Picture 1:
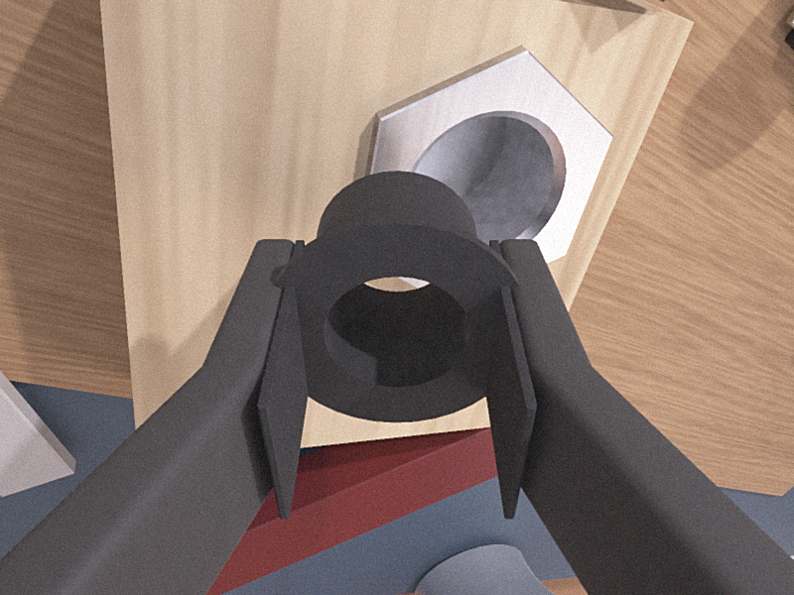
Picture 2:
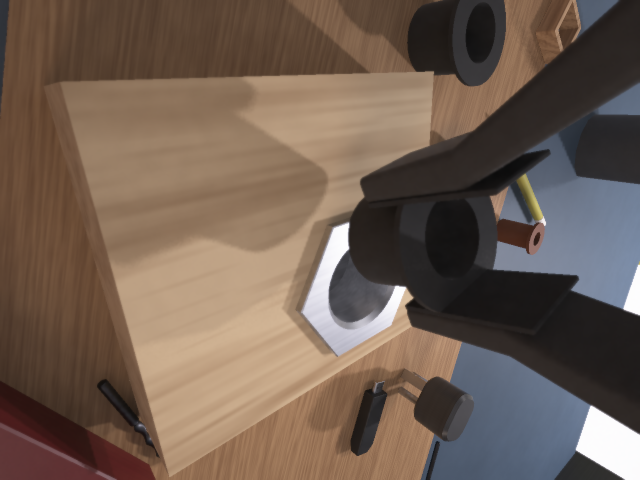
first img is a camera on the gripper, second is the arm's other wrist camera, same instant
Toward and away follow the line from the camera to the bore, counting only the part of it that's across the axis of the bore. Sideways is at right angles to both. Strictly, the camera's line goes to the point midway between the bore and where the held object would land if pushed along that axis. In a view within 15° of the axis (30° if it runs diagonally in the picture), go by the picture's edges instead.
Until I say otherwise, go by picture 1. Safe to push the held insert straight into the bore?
Not yet. Swing the held insert's back end 14° right and 10° farther from the camera, pivoting on its leading end. Move the held insert 20 mm right and 12 mm farther from the camera. Then slide it straight in.

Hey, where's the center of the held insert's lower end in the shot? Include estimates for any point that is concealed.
(396, 243)

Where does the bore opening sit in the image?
(485, 196)

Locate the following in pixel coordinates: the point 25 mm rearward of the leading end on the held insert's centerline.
(396, 329)

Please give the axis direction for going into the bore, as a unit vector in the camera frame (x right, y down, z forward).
[-0.29, -0.60, 0.75]

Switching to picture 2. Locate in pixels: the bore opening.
(366, 282)

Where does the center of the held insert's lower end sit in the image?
(384, 237)

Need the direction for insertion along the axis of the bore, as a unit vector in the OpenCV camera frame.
[-0.63, -0.26, 0.73]

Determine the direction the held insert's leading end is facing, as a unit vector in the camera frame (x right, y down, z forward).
[-0.56, 0.00, 0.83]

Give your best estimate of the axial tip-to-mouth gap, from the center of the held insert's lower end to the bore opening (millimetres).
12 mm

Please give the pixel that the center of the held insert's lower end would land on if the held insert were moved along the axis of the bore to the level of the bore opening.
(357, 228)

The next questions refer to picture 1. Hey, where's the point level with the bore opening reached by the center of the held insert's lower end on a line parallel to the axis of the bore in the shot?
(379, 211)

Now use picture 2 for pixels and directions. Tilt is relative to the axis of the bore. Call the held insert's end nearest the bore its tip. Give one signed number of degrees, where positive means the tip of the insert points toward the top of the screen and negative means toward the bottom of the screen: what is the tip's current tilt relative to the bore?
-13

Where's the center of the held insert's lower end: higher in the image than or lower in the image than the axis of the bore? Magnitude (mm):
higher, 17 mm

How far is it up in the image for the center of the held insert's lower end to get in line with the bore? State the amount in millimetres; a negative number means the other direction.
-17
